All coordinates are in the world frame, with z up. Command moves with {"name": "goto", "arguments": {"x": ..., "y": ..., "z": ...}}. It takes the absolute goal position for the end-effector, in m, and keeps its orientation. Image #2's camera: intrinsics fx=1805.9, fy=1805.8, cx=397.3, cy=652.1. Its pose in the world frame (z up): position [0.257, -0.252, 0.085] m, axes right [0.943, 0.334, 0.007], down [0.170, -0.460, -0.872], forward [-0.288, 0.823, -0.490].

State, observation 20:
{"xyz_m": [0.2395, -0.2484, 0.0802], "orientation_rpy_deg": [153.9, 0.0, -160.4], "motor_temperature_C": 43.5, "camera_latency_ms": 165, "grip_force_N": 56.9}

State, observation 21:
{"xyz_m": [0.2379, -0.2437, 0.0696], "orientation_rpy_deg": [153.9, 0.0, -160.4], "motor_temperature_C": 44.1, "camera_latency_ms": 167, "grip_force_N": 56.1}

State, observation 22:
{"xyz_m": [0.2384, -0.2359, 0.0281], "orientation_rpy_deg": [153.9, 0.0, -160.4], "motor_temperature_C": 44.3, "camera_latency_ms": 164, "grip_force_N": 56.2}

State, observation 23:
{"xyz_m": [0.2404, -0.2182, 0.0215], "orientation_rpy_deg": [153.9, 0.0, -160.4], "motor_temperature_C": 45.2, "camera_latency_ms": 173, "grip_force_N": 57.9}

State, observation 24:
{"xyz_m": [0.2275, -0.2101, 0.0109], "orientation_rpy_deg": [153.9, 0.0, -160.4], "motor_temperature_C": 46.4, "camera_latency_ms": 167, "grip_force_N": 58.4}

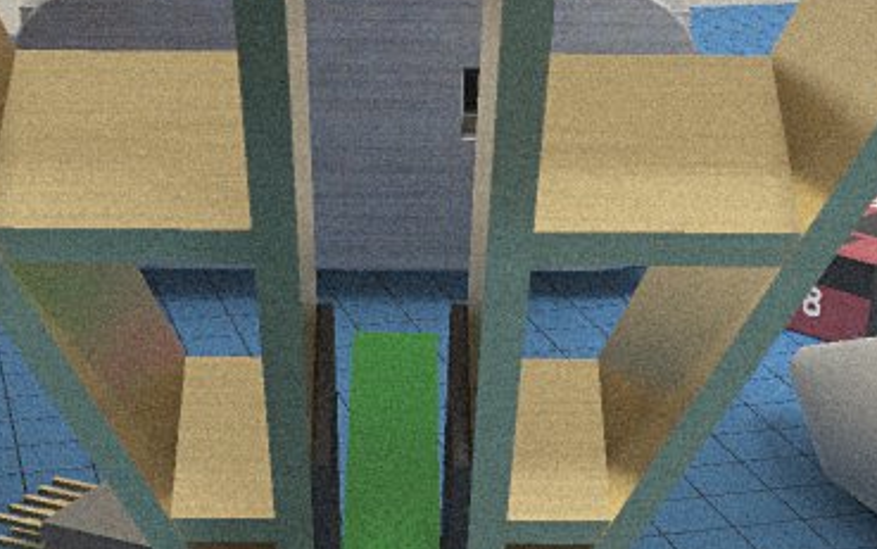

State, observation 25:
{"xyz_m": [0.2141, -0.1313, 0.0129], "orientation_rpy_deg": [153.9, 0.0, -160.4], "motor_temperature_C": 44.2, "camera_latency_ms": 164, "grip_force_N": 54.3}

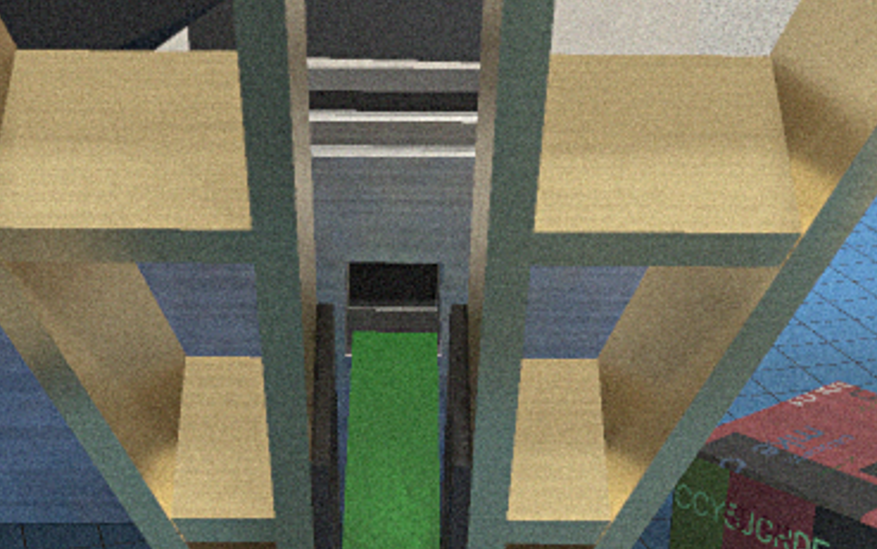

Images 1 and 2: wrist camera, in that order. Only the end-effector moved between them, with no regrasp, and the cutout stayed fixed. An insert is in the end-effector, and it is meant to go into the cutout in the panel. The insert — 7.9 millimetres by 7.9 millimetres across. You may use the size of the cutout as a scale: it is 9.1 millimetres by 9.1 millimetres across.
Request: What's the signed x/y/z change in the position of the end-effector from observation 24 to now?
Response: [-0.0134, 0.0788, 0.0020]
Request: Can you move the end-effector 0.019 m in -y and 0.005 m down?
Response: {"name": "goto", "arguments": {"x": 0.2141, "y": -0.1503, "z": 0.0079}}
